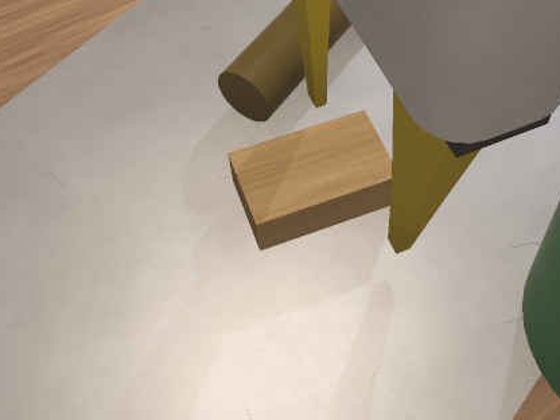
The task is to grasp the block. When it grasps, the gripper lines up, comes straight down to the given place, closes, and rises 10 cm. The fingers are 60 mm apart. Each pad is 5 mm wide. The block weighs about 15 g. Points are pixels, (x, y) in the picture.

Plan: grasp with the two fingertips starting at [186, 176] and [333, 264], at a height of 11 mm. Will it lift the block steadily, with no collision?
No
